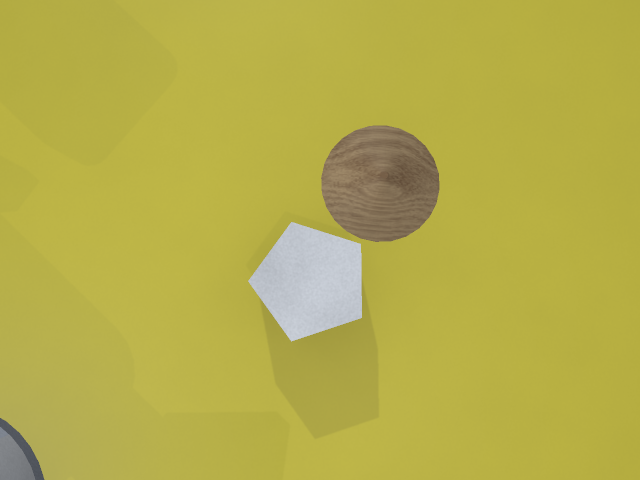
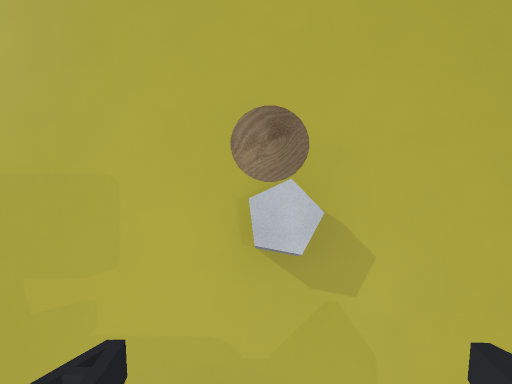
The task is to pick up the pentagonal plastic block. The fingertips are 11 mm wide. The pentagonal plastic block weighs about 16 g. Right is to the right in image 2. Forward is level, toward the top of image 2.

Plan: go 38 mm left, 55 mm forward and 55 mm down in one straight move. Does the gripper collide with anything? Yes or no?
No
